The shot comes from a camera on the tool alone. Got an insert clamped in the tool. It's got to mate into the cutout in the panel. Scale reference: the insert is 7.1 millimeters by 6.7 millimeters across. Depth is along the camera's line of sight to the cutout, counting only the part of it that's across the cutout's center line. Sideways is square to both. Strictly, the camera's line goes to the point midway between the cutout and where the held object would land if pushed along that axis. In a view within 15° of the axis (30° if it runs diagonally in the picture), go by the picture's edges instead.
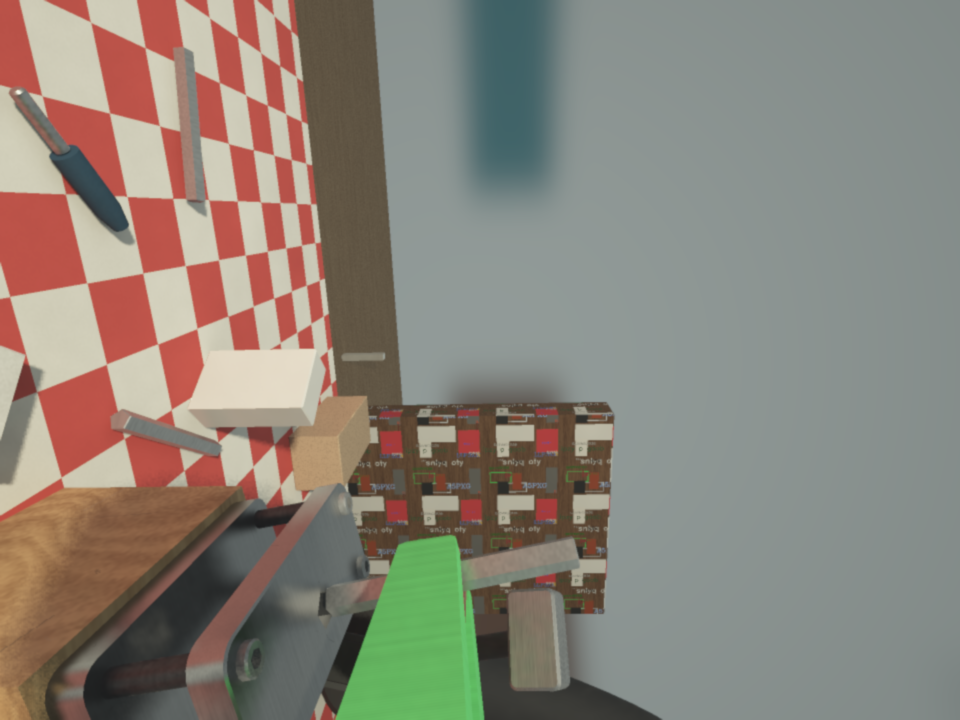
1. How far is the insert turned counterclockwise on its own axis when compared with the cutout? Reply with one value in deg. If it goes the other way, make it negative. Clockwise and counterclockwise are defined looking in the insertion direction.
11
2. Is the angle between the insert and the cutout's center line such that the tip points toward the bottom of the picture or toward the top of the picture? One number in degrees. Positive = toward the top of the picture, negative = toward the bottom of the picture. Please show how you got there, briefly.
Tip at (330,600)
50 mm back along its center line: (538,558)
If it were straight, that would be at (540,564)
The difference has a component of 6.2 px toward the top of the picture
At about 4.72 px/mm, that's 6.2 / 4.72 = 1.3 mm
Its rear end leans asin(1.3 / 50) = 1° that way, so its tip points toward the bottom of the picture
Answer: -1
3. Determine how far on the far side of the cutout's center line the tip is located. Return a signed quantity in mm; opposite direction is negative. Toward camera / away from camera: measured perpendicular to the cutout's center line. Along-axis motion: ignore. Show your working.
Tip at (330,600), cutout at (325,608)
Gap along the axis ≈ 0.2 mm
Pushed straight in, it lands at (329,600)
Its miss has a component of 4.4 px to the far side
Scale that way ≈ 1.8 px/mm
Offset = 4.4 / 1.8 = 2.4 mm
Answer: 2.4
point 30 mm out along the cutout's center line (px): (452,586)
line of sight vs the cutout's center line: 66°
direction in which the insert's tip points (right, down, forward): [-0.97, 0.22, 0.06]
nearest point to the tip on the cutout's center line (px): (326,608)
